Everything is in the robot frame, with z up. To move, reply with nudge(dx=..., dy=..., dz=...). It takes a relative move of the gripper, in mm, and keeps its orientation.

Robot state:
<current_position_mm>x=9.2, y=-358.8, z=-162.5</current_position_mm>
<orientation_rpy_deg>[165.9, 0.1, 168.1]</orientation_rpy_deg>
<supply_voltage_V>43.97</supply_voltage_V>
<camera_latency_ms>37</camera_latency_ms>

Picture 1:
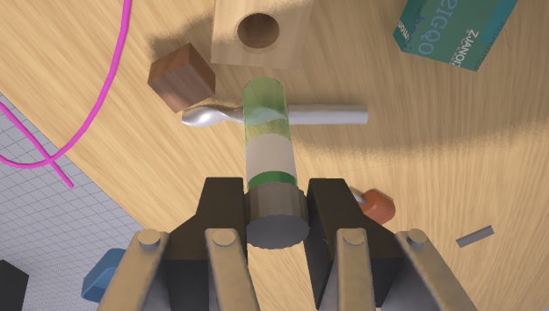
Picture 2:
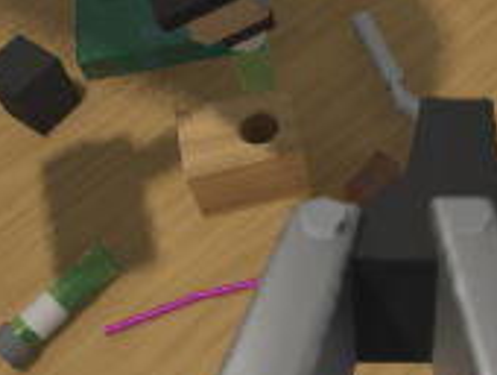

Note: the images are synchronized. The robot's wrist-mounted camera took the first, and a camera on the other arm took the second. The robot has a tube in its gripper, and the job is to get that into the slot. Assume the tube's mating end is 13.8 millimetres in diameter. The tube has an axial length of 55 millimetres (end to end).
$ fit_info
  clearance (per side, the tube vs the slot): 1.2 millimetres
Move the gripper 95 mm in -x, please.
nudge(dx=-95.0, dy=0.0, dz=0.0)
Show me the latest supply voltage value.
43.97 V
